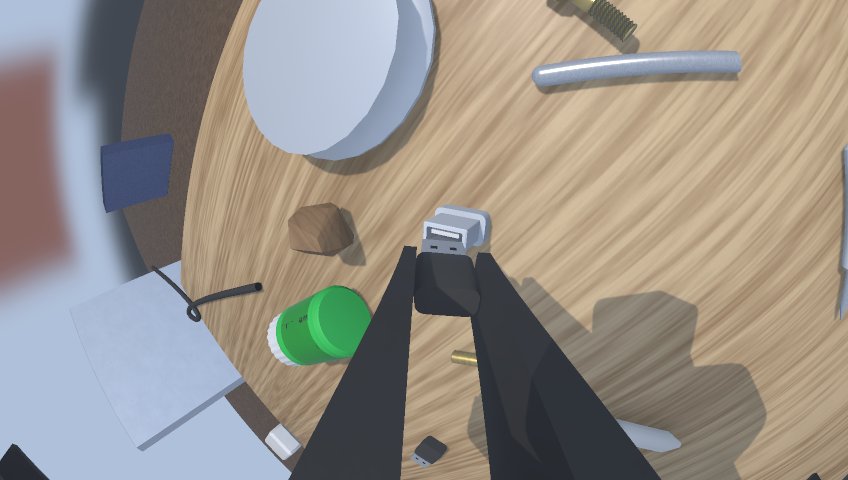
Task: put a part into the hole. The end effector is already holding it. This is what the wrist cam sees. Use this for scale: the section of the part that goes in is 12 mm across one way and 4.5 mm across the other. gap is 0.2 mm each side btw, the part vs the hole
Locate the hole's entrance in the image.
(443, 237)
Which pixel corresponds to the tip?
(441, 247)
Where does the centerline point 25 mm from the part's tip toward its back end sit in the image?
(446, 291)
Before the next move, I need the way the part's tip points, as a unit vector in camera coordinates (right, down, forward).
[0.01, -0.39, 0.92]
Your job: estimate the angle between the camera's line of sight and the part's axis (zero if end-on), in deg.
24°
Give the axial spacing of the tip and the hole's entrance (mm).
8.0 mm
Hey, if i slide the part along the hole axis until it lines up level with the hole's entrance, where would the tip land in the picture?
(452, 239)
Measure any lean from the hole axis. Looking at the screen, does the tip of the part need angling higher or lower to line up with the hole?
Lower
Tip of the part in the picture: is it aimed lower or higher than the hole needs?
higher
